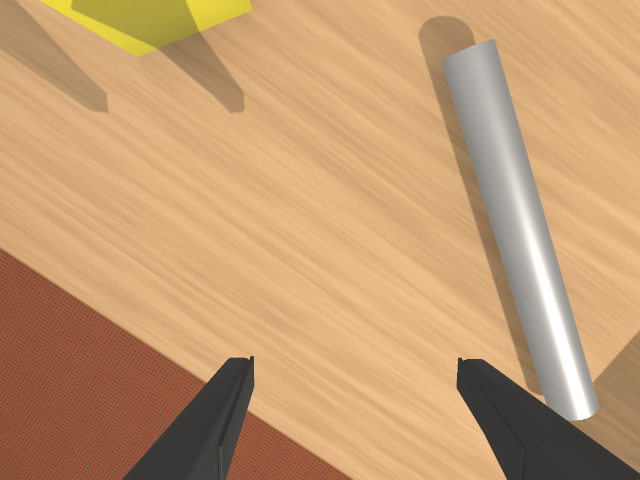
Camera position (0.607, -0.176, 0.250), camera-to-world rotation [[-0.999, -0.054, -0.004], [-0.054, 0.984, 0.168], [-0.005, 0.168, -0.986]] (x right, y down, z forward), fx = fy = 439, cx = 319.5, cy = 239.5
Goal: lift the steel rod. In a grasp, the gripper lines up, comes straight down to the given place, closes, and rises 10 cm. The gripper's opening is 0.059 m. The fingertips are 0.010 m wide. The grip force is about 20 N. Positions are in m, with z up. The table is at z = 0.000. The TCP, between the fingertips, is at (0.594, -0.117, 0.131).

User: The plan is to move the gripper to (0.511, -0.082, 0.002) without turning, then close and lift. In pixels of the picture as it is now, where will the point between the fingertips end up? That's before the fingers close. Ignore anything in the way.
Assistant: (474, 333)

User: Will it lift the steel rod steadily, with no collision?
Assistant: No.
